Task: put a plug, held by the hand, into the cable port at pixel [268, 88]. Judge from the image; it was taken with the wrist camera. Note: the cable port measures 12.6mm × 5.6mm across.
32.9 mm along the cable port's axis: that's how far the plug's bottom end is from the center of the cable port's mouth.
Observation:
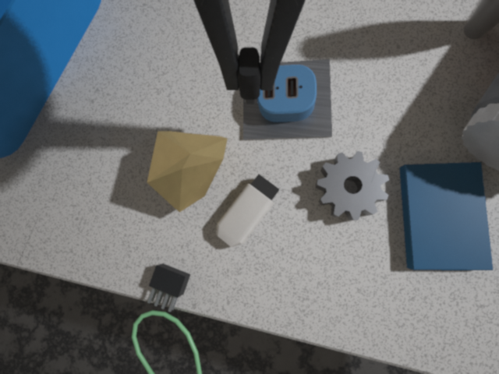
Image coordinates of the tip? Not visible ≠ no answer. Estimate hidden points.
(250, 93)

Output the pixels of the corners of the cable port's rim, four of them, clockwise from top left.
(264, 79), (273, 79), (273, 97), (264, 98)

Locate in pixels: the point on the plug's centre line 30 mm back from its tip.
(248, 62)

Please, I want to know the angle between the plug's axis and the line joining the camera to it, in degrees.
26 deg

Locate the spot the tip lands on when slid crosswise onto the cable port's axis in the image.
(265, 62)

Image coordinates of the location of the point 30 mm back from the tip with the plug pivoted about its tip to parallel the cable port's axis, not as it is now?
(242, 64)

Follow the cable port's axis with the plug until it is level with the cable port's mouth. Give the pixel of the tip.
(256, 115)

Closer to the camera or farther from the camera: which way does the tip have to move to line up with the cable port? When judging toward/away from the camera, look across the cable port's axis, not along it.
Farther

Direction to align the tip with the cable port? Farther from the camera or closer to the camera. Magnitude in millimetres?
Farther, 15.5 mm

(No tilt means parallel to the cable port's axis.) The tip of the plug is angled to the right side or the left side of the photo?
It is angled to the left side.

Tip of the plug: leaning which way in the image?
Left

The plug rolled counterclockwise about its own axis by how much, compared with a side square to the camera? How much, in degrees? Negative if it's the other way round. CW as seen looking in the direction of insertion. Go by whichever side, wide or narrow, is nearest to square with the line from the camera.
-3

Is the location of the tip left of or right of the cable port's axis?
Left
